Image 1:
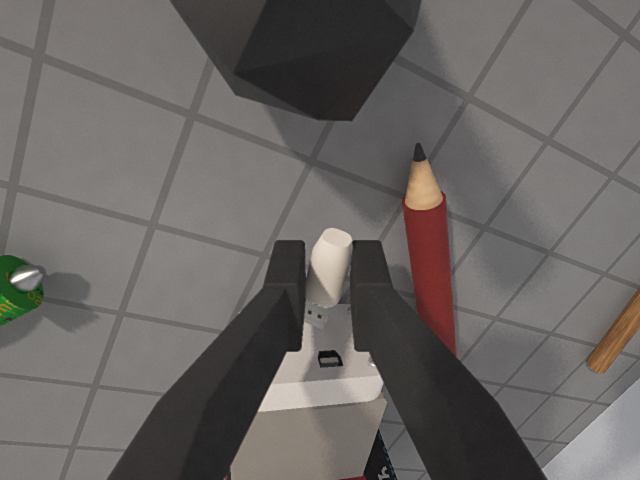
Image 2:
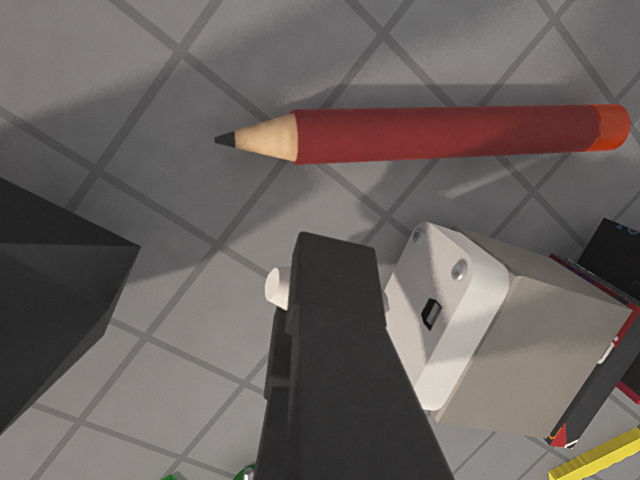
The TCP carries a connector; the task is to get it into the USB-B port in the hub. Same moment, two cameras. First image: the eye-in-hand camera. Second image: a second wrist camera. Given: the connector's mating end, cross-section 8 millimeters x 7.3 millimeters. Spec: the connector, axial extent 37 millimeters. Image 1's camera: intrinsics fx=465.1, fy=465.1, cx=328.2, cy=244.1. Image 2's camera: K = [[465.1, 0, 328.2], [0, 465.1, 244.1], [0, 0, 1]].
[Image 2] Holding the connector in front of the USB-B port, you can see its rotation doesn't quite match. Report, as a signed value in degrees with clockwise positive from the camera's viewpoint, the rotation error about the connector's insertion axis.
+32 degrees

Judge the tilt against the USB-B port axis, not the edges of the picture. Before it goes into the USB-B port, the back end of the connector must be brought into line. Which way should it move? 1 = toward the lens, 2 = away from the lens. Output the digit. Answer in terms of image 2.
2

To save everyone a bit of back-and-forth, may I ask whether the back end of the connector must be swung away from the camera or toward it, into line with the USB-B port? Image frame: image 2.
Away

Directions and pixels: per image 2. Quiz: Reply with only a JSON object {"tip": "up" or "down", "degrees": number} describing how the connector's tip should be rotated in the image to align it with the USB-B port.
{"tip": "down", "degrees": 2}

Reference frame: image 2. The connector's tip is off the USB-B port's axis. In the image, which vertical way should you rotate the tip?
Down

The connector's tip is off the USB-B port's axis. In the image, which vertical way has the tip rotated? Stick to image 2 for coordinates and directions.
Up

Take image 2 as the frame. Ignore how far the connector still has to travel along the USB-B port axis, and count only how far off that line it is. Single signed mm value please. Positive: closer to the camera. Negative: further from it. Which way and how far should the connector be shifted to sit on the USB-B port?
9.5

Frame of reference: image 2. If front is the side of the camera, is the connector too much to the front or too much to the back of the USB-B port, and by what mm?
Too much to the back, 9.5 mm.
